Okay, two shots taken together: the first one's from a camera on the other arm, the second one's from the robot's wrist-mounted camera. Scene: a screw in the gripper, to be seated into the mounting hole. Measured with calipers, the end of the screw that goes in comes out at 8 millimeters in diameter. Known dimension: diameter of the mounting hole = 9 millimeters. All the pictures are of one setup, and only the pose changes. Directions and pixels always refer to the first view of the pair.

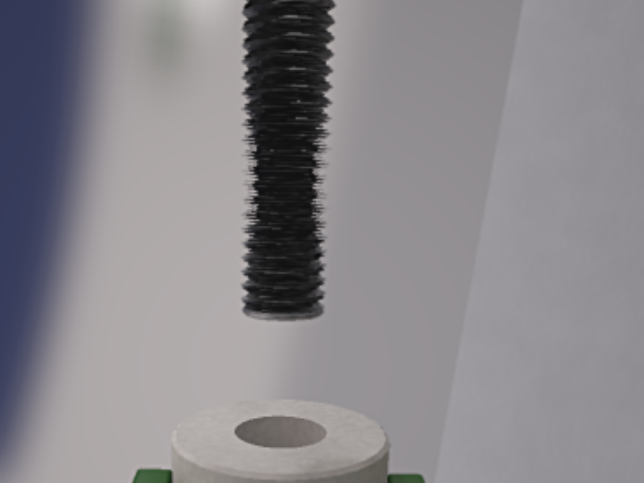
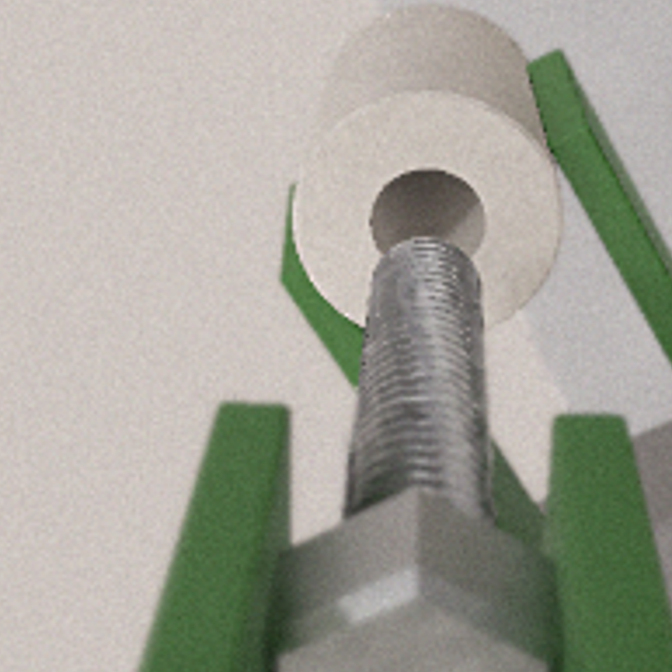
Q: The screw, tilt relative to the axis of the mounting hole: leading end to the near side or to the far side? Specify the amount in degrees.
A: 0°
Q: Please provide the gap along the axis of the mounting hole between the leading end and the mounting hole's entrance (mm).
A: 11.7

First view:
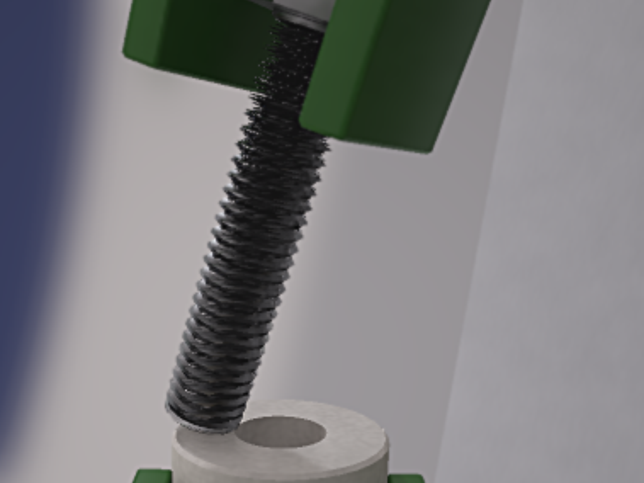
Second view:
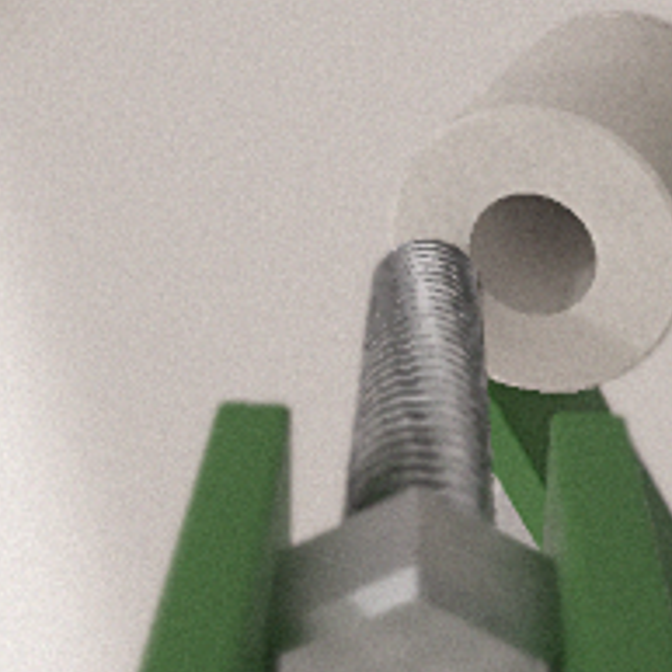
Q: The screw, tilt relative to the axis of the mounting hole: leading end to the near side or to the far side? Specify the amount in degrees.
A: 10° to the far side
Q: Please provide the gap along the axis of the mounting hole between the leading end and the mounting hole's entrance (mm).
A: 1.3

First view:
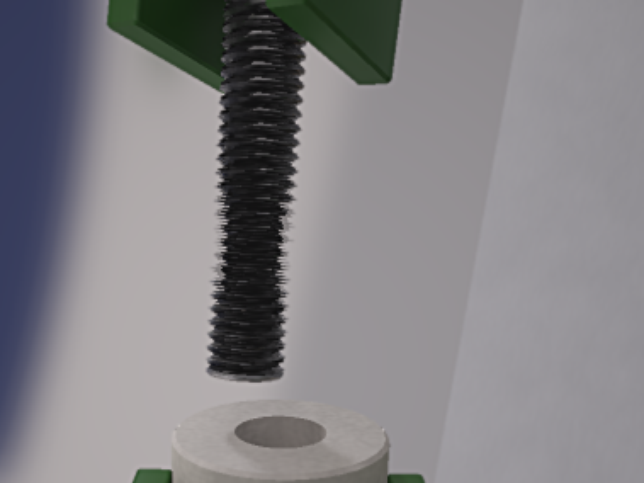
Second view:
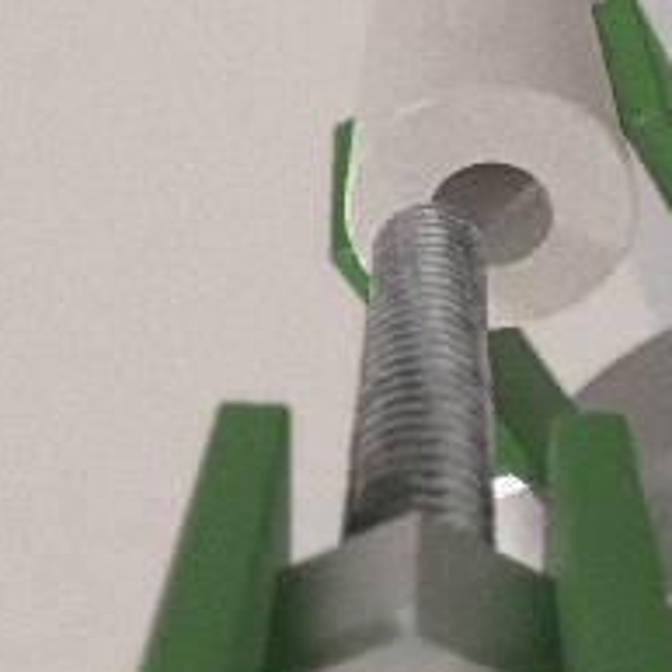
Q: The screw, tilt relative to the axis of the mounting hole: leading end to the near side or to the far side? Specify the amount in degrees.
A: 5° to the near side
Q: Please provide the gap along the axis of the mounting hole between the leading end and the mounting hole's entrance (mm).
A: 5.0
